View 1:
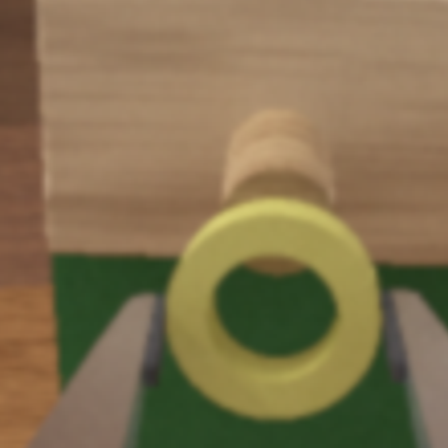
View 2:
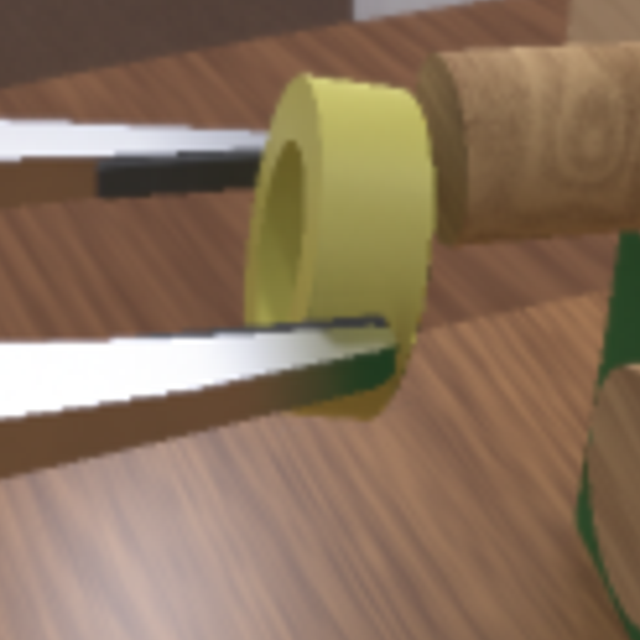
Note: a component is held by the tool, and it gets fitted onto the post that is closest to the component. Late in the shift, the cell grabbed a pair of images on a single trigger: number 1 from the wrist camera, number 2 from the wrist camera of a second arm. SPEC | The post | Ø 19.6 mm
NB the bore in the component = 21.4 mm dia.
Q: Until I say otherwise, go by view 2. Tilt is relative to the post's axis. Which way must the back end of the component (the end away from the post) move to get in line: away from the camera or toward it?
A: Away from the camera

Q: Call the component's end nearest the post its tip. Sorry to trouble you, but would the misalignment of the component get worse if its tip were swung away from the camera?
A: Yes

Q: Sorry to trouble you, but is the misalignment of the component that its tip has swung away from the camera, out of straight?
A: Yes

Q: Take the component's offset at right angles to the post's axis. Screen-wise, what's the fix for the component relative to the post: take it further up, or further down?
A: Take it further up on the screen.

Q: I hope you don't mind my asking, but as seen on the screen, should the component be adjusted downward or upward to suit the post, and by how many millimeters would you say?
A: Upward, 10.2 mm

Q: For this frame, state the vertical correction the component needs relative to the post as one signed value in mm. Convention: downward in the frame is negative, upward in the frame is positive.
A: +10.2 mm

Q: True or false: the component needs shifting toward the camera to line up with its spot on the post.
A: True

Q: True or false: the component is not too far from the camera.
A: False

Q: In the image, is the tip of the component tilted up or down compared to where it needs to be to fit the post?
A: down

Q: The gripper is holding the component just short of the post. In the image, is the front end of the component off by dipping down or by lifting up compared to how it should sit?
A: down

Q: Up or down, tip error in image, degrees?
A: Down 11.2°
